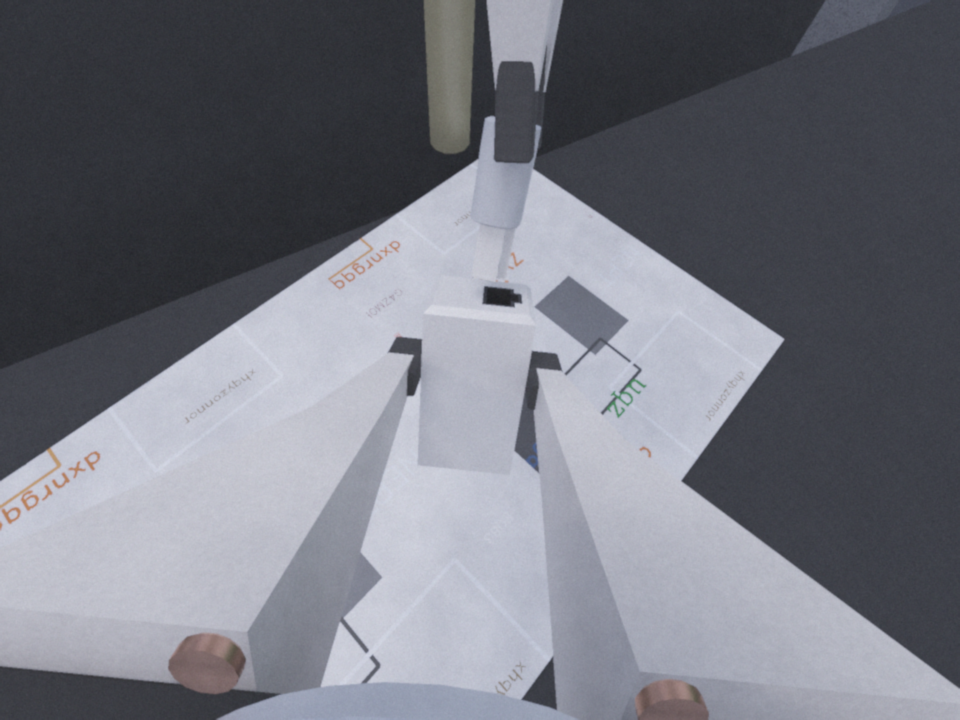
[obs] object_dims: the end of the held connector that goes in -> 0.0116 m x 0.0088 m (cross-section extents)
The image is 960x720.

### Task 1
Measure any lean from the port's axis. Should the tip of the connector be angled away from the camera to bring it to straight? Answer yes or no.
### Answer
no
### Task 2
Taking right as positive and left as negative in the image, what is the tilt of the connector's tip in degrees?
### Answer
-4°
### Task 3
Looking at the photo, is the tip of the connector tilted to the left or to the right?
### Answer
To the left.
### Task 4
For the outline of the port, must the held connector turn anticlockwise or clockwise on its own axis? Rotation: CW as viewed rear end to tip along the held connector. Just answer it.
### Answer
anticlockwise
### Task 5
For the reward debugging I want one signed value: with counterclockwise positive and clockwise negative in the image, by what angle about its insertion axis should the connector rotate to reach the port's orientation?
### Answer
7°
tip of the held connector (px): (486, 272)
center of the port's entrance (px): (498, 296)
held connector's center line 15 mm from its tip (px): (496, 219)
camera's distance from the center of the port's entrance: 13.3 cm
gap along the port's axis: 7 mm
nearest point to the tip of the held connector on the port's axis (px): (501, 273)
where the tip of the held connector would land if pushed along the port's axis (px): (484, 295)
